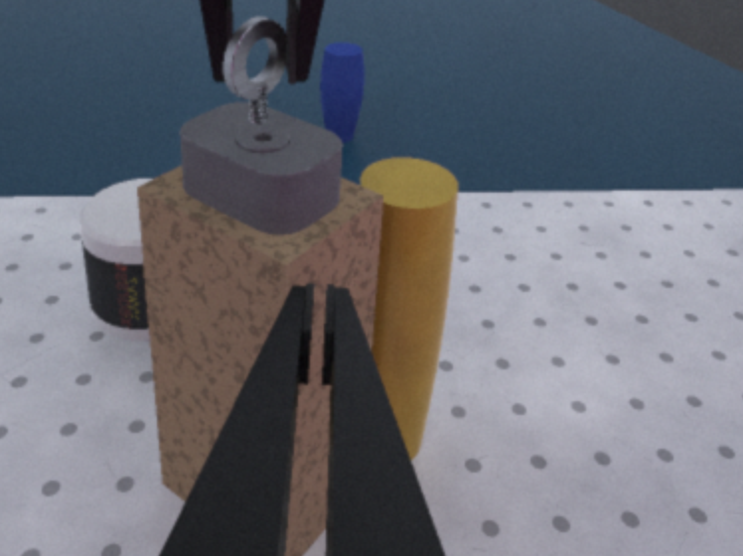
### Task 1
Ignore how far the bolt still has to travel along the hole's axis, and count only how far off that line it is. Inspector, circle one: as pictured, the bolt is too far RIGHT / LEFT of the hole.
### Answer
Left

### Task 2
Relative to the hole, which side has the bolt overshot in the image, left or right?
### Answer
Left
